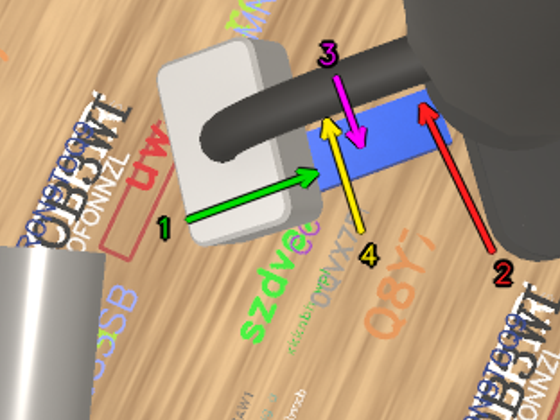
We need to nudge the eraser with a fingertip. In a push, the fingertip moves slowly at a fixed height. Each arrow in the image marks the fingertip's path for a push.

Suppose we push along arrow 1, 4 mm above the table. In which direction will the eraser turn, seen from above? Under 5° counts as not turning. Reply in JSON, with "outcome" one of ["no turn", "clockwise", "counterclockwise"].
{"outcome": "no turn"}
